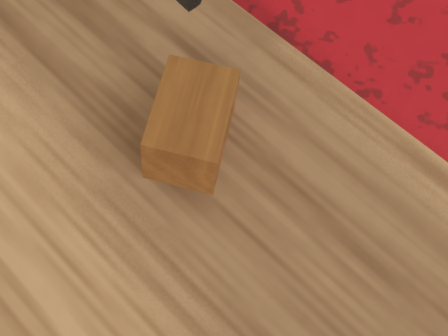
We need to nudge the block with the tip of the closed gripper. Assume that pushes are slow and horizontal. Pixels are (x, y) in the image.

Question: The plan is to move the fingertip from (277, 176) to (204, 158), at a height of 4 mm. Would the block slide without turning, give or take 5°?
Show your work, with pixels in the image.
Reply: In the image, it goes mostly left.
The center of mass is at (191, 124). Projected to the push's height, it's at (190, 135).
The push's line passes below the center of mass.
Pushing left, below the center of mass, turns it clockwise.
Answer: No
